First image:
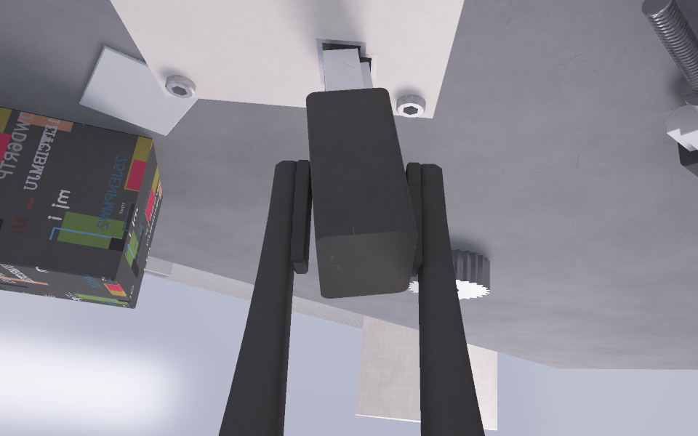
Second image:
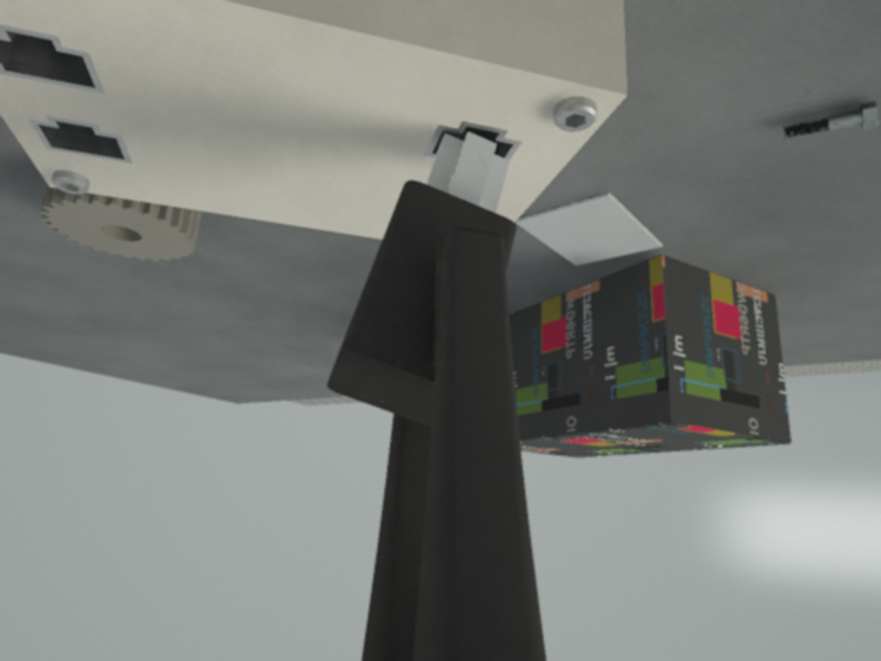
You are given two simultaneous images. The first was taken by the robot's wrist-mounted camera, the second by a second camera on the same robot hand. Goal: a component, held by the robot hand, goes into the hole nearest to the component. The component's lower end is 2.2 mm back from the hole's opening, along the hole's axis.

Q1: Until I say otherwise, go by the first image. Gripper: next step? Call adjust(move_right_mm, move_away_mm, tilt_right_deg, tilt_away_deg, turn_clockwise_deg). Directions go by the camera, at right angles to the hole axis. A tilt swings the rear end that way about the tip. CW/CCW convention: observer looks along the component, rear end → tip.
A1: adjust(0.0, 0.0, -10, 16, 0)
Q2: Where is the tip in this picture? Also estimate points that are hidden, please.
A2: (340, 73)
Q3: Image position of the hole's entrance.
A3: (341, 64)
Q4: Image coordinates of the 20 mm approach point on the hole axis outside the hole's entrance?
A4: (330, 152)
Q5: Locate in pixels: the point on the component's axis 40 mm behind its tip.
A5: (362, 240)
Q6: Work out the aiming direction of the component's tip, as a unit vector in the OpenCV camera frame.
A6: [-0.09, -0.81, 0.58]
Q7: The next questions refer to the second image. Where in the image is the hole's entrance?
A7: (472, 148)
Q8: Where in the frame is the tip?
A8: (471, 159)
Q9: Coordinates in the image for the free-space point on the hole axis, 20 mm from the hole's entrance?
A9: (467, 257)
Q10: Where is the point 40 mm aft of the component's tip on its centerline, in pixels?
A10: (407, 362)
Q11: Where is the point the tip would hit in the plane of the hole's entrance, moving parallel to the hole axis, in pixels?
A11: (471, 148)
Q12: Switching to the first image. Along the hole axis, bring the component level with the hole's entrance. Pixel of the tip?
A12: (341, 64)
